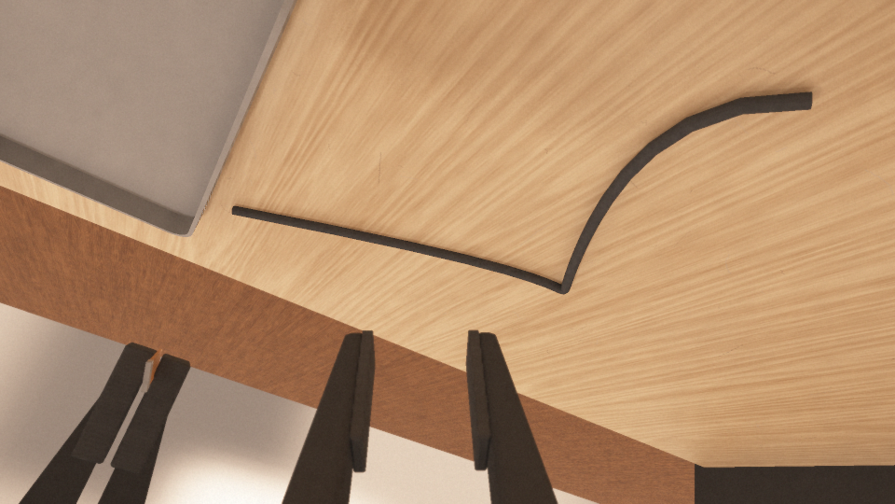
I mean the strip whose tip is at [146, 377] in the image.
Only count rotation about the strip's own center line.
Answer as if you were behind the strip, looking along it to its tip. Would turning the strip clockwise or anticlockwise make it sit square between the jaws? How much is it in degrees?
Anticlockwise, 15.8°

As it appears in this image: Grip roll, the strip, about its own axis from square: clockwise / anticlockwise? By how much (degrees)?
Anticlockwise, 15.8°

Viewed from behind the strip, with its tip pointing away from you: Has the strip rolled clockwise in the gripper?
Yes

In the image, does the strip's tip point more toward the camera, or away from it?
Toward
